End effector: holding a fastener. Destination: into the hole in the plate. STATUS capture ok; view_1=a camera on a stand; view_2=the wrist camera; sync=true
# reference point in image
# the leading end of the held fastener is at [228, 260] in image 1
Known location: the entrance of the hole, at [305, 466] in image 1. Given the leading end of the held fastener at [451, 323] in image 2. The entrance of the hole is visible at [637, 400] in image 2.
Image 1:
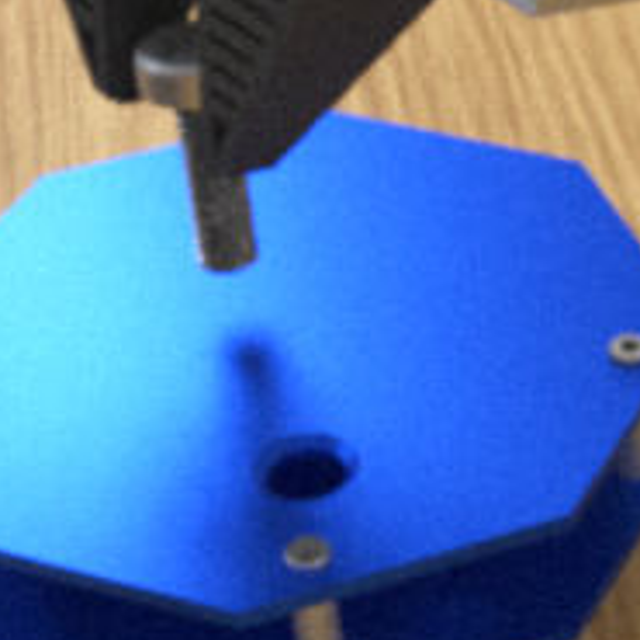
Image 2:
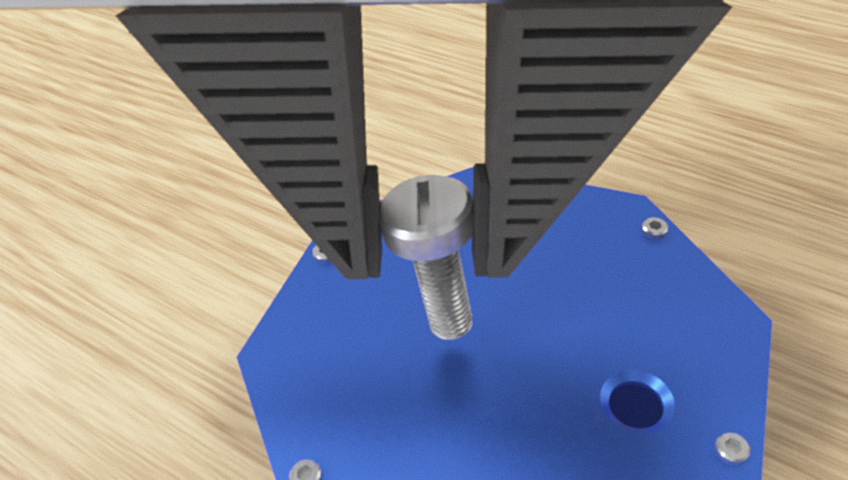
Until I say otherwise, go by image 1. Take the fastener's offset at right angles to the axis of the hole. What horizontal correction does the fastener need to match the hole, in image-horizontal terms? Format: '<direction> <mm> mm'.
right 5.9 mm

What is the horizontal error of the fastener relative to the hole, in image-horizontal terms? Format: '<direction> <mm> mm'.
left 5.9 mm

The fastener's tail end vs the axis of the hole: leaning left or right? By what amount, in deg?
0.7 degrees left

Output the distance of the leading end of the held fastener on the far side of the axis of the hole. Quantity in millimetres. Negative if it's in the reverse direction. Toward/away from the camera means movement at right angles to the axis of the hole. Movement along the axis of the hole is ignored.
34.2

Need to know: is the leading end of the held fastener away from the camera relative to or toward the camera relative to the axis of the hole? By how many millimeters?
34.2 mm away

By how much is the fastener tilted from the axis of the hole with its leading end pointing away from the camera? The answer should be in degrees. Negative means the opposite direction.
-6.4

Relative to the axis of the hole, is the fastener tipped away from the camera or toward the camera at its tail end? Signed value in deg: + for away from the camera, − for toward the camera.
6.4
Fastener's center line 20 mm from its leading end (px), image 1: [207, 116]
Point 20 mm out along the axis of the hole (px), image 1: [288, 328]
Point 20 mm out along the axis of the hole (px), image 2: [655, 333]
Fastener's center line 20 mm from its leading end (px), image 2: [433, 247]
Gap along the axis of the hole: 6.7 mm
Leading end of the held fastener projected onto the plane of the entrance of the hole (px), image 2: [453, 344]
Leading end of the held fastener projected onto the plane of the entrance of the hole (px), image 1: [234, 303]

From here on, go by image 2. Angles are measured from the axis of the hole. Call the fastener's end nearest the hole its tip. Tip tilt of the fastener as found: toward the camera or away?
As found, the tip is tilted 1.8° toward the camera.
